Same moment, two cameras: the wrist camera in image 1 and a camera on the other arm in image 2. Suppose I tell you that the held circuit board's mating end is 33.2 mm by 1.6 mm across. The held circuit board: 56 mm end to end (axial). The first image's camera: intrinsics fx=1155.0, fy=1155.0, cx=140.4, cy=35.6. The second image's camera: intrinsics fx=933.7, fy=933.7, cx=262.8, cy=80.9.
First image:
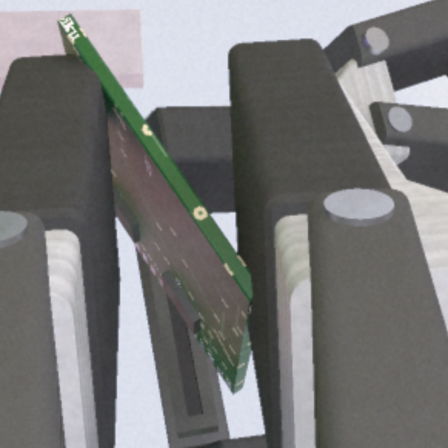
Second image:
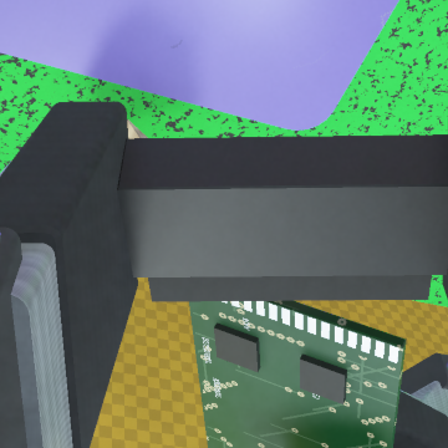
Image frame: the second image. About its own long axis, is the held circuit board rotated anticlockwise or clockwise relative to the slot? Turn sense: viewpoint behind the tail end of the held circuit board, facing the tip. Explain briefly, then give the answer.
Across its tip, its midline runs from [187, 268] to [405, 343]
Matched to the slot, that would run from [174, 305] to [409, 303]
So it's rolled about 23° anticlockwise
So: anticlockwise

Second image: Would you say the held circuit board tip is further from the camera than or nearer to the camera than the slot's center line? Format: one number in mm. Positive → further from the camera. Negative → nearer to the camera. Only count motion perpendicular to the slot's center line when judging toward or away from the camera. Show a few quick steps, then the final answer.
The second image: tip at [291, 304], slot at [289, 283]
The first image: tip at [169, 286], slot at [173, 292]
Let g be the gap along the axis, d the offset away from the second image's camera, and s the offset to the right in the second image
s ≈ 0.3 mm
In the second image it looks 2.9 mm out along the axis: 0.6 g - 0.8 d = 2.9
In the first image it looks -0.6 mm across the axis (right is positive): -1.0 d + 0.09 s = -0.6
Solving: g = 5.7 mm, d = 0.6 mm
So: 0.6

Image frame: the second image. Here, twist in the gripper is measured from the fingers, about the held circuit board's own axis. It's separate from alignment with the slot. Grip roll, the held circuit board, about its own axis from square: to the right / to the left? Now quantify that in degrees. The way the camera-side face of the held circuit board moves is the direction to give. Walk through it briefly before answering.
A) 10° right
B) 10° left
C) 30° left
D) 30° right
Across its tip, its midline runs from [187, 268] to [405, 343]
Square in the fingers, that would run from [174, 316] to [407, 292]
So it's rolled about 30° to the left
So: C
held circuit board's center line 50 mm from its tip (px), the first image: [156, 168]
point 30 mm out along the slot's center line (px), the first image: [168, 235]
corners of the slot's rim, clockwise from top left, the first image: [146, 182], [160, 179], [203, 413], [188, 416]
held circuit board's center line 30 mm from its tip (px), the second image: [293, 415]
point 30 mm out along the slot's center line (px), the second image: [291, 400]
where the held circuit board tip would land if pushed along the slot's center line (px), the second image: [291, 280]
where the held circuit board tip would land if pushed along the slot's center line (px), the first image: [169, 295]

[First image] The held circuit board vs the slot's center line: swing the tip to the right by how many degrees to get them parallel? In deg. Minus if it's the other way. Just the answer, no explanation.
0
